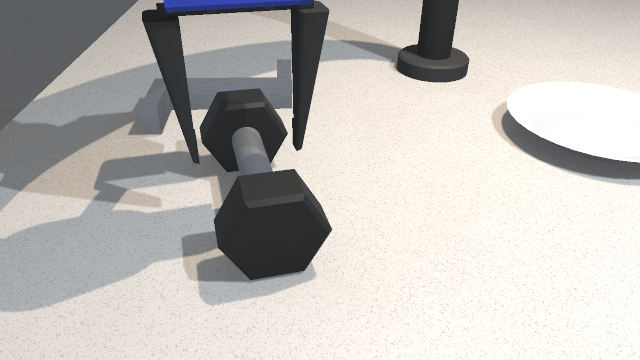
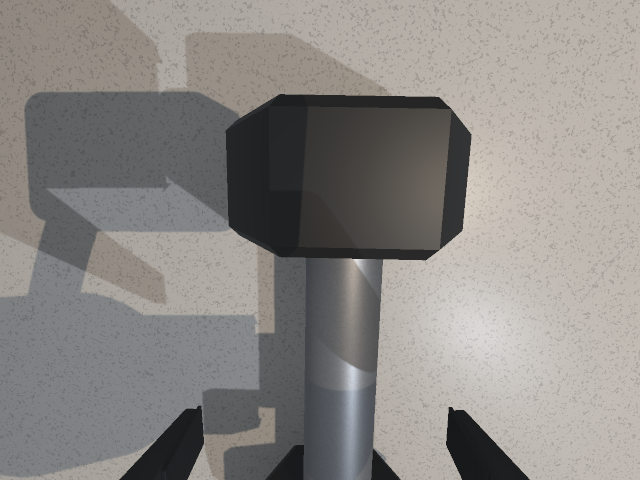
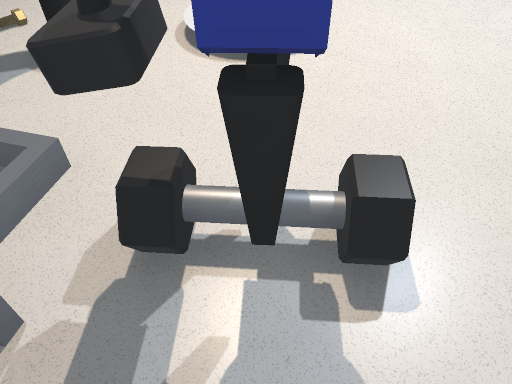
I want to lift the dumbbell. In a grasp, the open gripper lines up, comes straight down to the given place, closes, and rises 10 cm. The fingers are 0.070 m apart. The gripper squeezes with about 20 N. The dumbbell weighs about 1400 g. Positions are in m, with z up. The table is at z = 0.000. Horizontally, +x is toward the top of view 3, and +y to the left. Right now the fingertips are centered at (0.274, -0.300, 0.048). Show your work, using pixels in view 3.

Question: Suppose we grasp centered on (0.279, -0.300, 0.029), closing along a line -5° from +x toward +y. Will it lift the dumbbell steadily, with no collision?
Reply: Open fingertips: (260, 254) and (268, 173)
Their height above the table: 0.029 m
Way in: clear.
The fingers overlap it by 0.015 m from their tips.
Width at the pads: 0.023 m
Once gripped, the pads press on it head-on.
Weight: about 1400 g
Center of mass: (263, 206), 0.001 m horizontally from the middle of where it's gripped
The pads can hold that.
Answer: Yes
